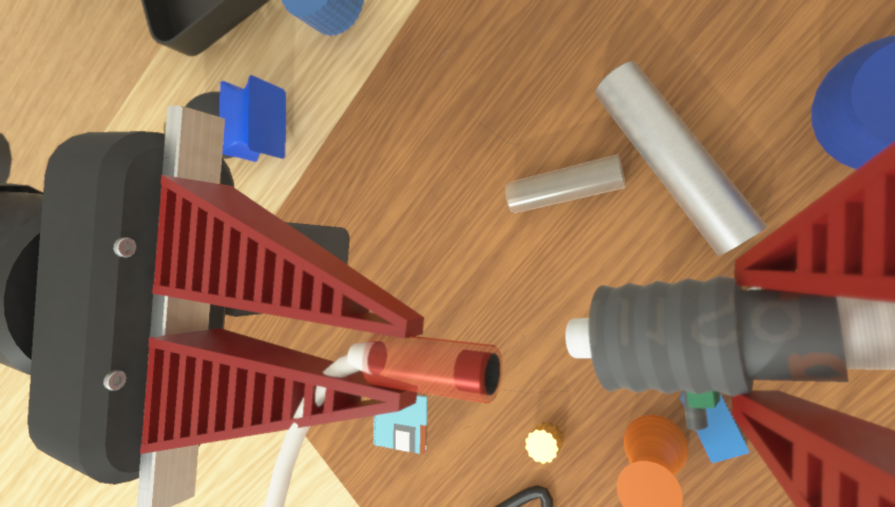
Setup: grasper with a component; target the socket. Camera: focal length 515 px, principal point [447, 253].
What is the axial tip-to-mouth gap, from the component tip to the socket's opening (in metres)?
0.0148 m
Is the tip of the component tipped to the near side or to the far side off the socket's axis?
far side
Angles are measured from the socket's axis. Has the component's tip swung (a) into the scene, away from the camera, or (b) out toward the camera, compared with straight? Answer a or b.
a
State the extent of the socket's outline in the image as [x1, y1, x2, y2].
[484, 353, 500, 395]
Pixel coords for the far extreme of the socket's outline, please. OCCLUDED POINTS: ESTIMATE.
[500, 374]
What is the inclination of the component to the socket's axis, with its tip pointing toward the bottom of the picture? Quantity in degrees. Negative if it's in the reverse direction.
6
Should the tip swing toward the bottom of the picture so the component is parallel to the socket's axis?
no
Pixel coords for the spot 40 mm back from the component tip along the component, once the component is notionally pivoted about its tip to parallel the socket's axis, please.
[847, 364]
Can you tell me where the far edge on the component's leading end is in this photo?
[580, 339]
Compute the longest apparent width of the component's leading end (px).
39 px
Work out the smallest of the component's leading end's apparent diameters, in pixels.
15 px
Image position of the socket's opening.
[492, 374]
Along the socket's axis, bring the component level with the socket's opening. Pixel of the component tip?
[497, 330]
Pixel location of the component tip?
[573, 338]
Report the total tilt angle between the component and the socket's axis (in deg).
11 deg
